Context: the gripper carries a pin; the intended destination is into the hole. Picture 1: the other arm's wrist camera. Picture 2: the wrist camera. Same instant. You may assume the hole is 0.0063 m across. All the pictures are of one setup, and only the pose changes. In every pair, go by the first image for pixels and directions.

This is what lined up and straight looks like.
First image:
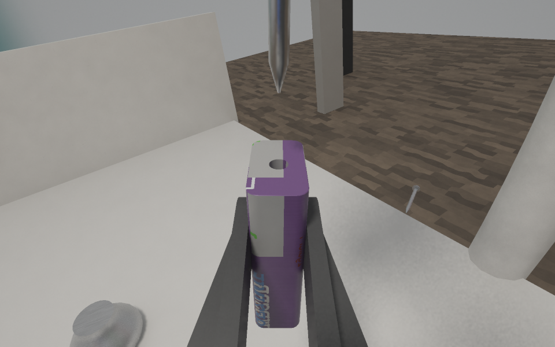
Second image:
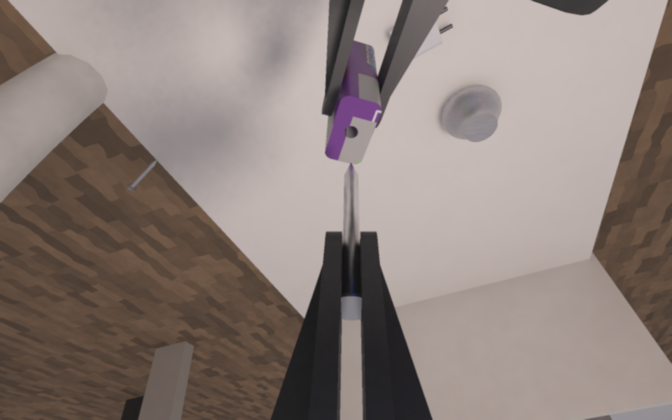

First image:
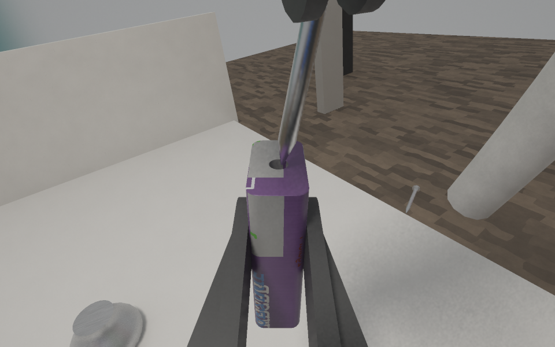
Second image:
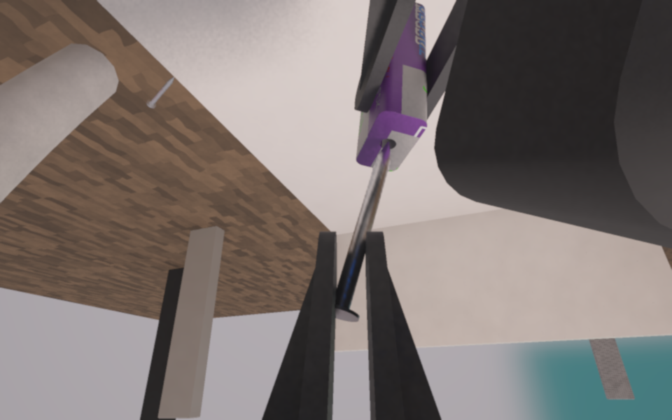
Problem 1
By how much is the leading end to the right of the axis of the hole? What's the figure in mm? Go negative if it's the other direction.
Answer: 1.0
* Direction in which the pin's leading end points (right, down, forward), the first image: [-0.17, 0.84, 0.51]

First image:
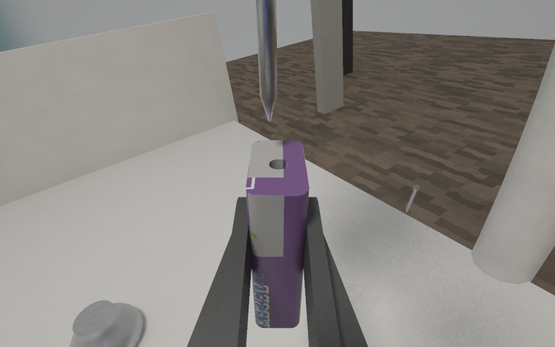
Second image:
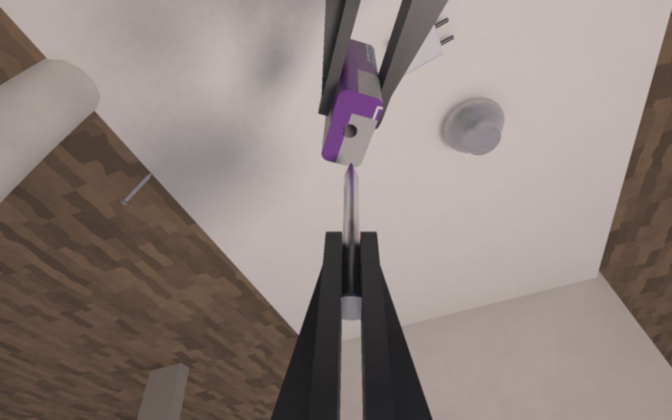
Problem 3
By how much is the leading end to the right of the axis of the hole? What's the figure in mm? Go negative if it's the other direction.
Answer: -2.8
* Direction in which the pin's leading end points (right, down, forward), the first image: [0.02, 0.86, 0.51]

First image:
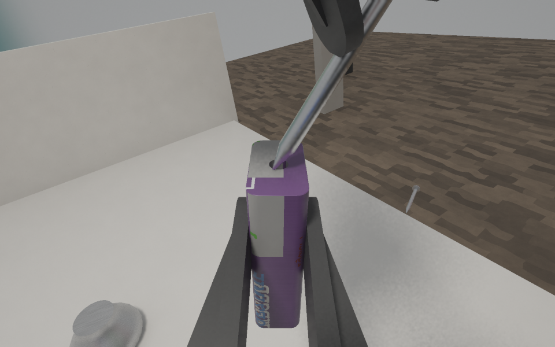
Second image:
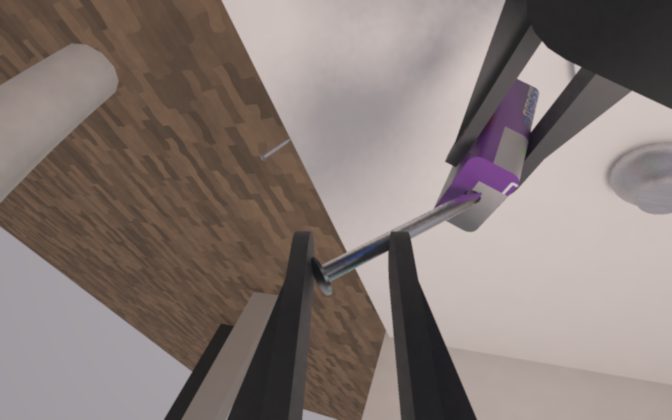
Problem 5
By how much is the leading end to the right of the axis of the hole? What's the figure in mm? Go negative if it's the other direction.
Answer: -1.7
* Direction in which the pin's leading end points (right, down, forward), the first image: [-0.51, 0.80, 0.32]
